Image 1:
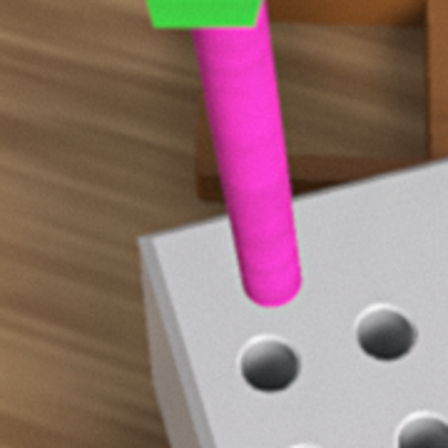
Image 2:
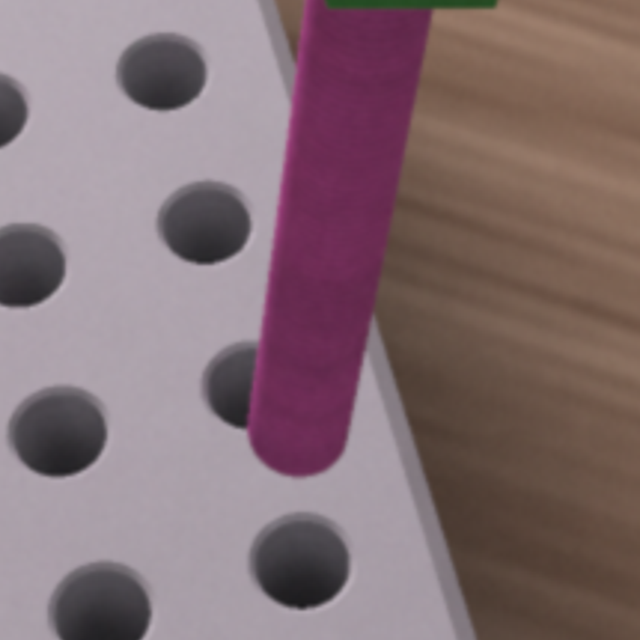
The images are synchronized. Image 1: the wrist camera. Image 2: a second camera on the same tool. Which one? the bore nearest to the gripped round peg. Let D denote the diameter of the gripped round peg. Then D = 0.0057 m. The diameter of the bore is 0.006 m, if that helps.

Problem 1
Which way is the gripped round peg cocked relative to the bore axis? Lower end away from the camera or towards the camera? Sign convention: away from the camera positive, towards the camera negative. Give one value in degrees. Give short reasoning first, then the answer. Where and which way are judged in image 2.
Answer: If it were straight, the gripped round peg would be seen about 27° from end-on
It's seen about 28° from end-on
Its back end leans 28 - 27 = 1° away from the camera, so its lower end points towards the camera
=> -1

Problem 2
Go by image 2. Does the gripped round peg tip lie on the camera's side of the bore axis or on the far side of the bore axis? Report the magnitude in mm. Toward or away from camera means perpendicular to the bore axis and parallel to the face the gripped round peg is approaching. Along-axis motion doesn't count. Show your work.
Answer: Image 2: lower end at (297, 431), bore at (302, 562)
Image 1: lower end at (271, 280), bore at (269, 363)
Let g be the gap along the axis, d the offset away from image 2's camera, and s the offset to the right in image 2
s ≈ -0.1 mm
In image 2 it looks 7.3 mm out along the axis: 0.41 g + 0.91 d = 7.3
In image 1 it looks 7.8 mm out along the axis: 0.43 g - 0.9 d - 0.08 s = 7.8
Solving: g = 18.0 mm, d = -0.1 mm
=> Camera's side, 0.1 mm

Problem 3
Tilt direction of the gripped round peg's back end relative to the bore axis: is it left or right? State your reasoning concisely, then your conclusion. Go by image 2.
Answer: Lower end at (297, 431)
30 mm back along its center line: (346, 140)
If it were straight, that would be at (290, 145)
The difference has a component of 56.4 px right
At about 20.85 px/mm, that's 56.4 / 20.85 = 2.7 mm
Its back end leans asin(2.7 / 30) = 5° that way, so its lower end points left
=> Right

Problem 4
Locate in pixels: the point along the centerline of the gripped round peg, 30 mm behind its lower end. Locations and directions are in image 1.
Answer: (242, 106)

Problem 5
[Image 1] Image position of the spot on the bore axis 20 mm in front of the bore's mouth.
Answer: (271, 269)

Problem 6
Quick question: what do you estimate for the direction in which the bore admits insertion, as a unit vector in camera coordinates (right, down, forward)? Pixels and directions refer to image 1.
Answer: [0.04, 0.59, 0.80]

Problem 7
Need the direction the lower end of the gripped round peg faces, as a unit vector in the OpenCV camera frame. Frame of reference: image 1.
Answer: [0.12, 0.58, 0.81]

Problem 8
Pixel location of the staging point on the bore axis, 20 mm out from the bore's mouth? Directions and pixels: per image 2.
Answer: (298, 412)

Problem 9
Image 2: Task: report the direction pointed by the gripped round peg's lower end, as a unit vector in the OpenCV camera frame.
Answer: [-0.10, 0.58, 0.81]

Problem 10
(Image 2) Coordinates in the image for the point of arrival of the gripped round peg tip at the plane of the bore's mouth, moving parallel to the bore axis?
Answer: (301, 563)

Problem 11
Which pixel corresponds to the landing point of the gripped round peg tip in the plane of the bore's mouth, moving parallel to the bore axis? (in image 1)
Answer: (269, 363)

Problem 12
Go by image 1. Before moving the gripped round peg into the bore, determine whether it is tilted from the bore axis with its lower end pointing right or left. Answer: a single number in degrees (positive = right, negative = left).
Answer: 5
